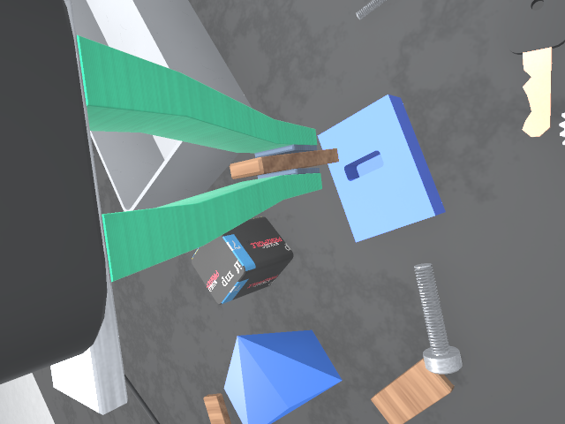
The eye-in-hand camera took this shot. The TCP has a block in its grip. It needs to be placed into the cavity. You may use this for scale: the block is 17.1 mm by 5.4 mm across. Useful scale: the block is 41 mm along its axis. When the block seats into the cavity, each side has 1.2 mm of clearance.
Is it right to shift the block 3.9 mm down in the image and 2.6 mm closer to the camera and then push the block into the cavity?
Not yet. Swing the block's back end 5° up in the image and 6° closer to the camera, pivoting on its tip. Turn it 15° counterclockwise, as seen from its back end. Then make that move, and slide it straight in.
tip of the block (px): (322, 158)
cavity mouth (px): (363, 166)
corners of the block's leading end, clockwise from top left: (307, 155), (337, 149), (339, 160), (309, 165)
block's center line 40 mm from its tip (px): (246, 168)
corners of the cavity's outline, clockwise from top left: (343, 166), (378, 149), (384, 165), (348, 182)
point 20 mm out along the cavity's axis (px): (340, 167)
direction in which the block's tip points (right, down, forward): [0.71, -0.18, 0.68]
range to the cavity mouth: 18.5 cm
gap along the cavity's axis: 29.0 mm
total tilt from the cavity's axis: 8°
